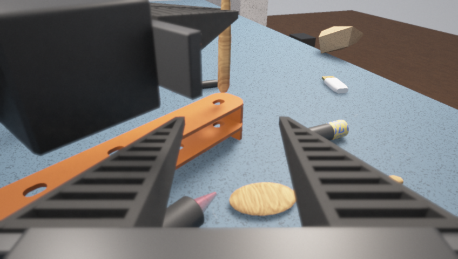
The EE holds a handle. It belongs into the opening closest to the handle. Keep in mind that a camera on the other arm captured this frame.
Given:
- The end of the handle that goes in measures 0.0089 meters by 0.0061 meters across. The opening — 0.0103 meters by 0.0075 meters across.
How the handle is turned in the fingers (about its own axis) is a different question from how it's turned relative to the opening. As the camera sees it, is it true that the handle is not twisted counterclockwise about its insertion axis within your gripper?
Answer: Yes

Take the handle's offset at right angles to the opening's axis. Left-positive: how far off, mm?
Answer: -3.6 mm

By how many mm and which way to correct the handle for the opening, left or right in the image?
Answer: 3.6 mm left

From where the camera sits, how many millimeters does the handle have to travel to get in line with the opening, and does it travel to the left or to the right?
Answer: 3.6 mm, to the left

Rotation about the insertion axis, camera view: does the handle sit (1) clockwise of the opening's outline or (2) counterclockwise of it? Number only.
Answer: 1

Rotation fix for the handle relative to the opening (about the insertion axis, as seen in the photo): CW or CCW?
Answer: CCW

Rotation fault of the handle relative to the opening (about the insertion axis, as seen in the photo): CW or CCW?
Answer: CW
